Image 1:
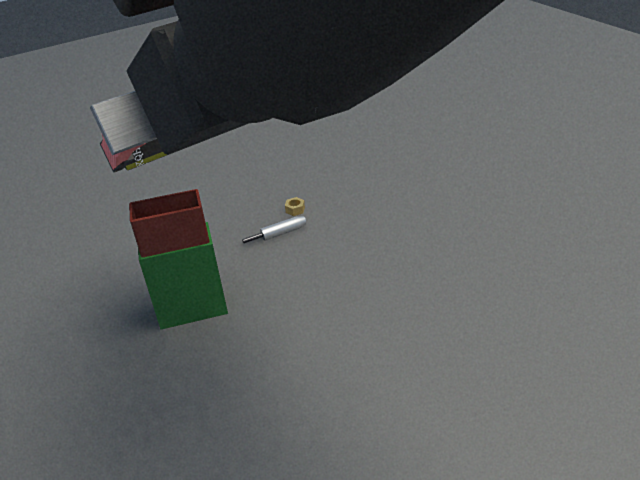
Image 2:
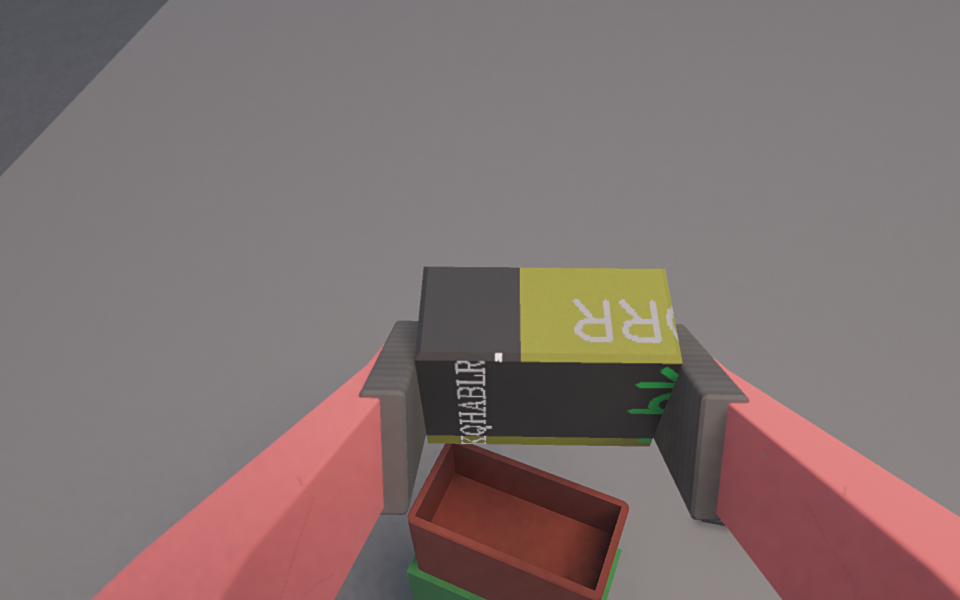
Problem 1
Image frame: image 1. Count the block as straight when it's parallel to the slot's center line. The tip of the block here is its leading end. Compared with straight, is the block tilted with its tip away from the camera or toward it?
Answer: It's tilted with its tip away from the camera.
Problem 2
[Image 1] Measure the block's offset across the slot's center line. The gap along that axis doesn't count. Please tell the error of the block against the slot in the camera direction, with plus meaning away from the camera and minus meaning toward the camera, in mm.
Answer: +7.5 mm
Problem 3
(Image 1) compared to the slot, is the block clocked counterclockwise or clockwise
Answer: counterclockwise
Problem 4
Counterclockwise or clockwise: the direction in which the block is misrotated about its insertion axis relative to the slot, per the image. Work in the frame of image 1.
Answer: counterclockwise
